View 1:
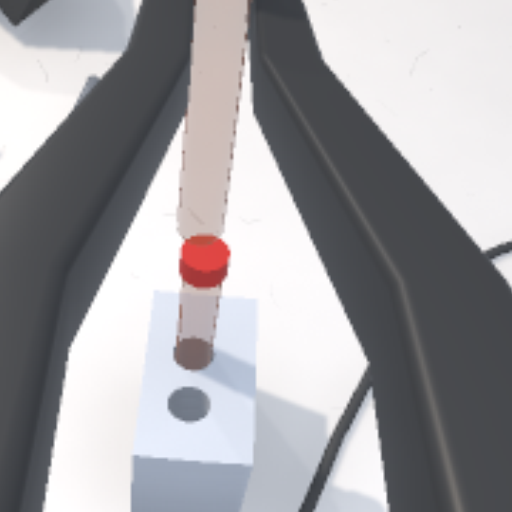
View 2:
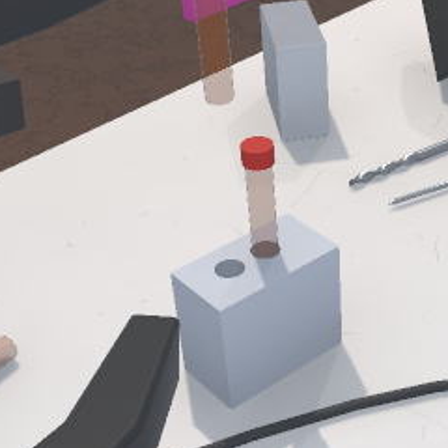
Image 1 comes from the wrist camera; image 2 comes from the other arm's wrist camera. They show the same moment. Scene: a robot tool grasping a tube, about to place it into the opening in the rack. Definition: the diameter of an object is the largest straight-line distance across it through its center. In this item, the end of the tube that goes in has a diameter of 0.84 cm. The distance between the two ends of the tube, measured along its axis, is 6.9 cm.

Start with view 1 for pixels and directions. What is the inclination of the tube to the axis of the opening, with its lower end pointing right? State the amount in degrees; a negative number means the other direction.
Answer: 0
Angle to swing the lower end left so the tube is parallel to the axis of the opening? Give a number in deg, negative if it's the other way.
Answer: 0
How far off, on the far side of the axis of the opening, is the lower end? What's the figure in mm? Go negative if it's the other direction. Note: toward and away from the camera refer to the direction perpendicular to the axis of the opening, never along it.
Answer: 3.8
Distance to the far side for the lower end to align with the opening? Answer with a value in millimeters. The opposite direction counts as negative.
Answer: -3.8
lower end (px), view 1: (199, 230)
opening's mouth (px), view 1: (189, 404)
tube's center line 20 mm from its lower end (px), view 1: (207, 151)
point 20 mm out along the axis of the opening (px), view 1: (194, 357)
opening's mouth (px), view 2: (229, 268)
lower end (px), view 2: (219, 98)
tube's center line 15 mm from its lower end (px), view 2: (214, 49)
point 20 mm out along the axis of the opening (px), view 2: (224, 215)
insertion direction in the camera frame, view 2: [0.04, 0.81, 0.58]
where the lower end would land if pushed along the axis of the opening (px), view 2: (236, 261)
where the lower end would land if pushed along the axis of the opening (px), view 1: (182, 389)
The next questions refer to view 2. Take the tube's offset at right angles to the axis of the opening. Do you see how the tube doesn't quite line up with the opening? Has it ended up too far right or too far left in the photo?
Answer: It's ended up too far right.
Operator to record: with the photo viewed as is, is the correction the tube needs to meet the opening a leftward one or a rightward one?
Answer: Leftward
